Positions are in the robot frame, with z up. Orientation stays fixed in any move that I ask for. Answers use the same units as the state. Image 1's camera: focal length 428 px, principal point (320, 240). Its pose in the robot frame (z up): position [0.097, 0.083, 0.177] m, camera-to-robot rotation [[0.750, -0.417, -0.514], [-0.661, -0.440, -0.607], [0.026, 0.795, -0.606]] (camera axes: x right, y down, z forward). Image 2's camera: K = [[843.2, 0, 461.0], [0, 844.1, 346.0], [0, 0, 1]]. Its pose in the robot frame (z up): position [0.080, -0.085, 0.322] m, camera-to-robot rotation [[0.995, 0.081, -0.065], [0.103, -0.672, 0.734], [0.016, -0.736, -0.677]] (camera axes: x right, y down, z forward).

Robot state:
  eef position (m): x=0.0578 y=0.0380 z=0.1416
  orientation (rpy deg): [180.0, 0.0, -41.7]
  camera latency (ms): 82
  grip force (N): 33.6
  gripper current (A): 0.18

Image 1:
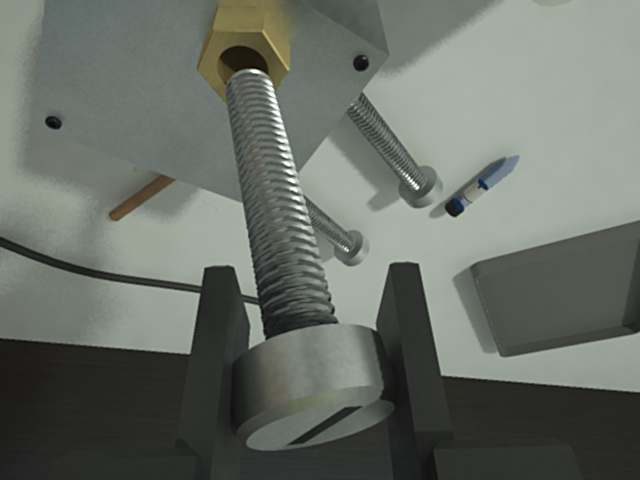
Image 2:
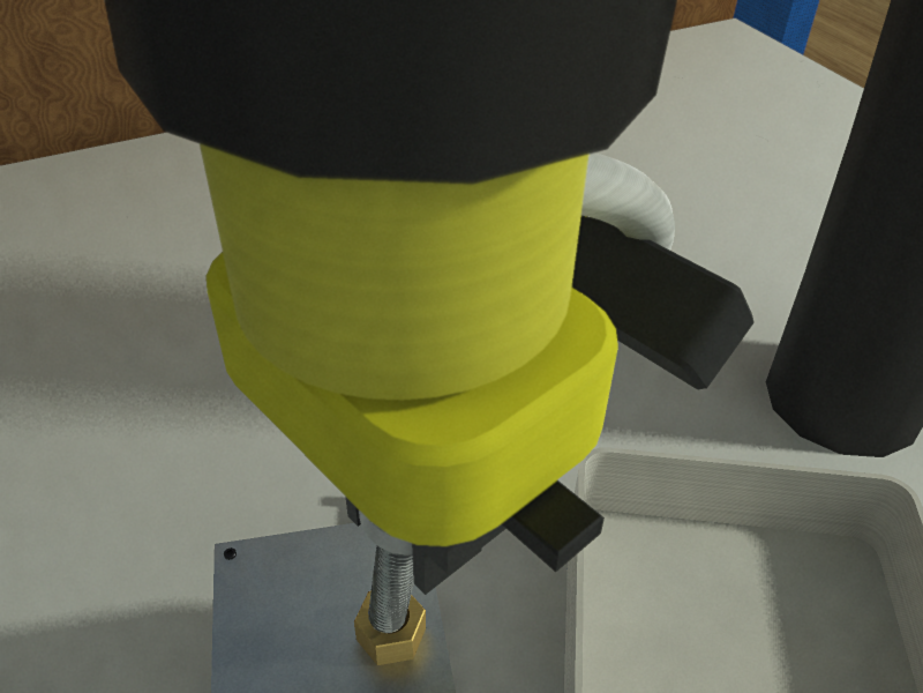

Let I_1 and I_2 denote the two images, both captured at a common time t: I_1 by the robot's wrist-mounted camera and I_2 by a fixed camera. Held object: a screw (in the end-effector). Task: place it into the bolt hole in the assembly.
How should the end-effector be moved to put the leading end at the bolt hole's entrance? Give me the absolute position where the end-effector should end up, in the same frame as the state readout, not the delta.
x=0.0580 y=0.0408 z=0.1367

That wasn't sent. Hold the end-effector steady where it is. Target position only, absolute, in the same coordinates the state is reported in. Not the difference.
x=0.0578 y=0.0380 z=0.1416

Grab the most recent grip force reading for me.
33.6 N
